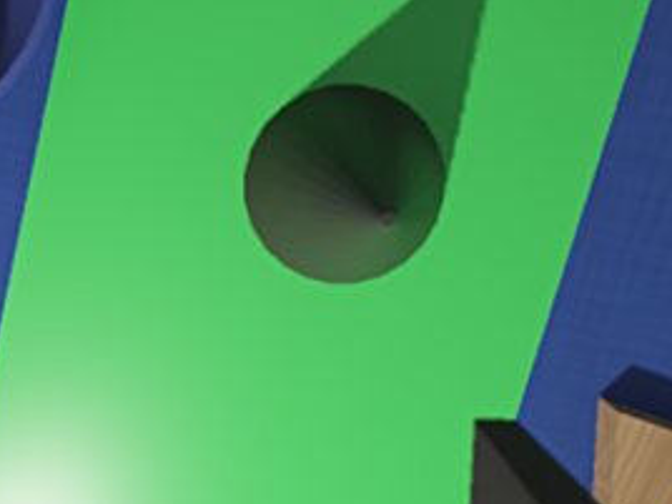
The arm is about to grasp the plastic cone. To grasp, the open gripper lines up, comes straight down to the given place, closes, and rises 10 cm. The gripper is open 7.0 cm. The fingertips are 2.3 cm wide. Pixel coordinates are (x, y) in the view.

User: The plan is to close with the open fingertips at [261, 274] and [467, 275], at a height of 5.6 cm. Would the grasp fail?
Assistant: Yes
